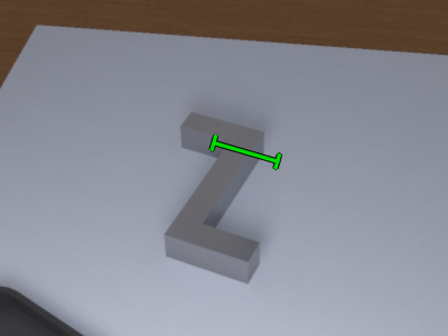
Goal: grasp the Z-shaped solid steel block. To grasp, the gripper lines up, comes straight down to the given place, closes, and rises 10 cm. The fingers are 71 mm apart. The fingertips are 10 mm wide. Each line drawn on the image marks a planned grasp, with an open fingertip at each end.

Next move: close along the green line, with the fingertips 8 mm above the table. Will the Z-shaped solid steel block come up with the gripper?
No
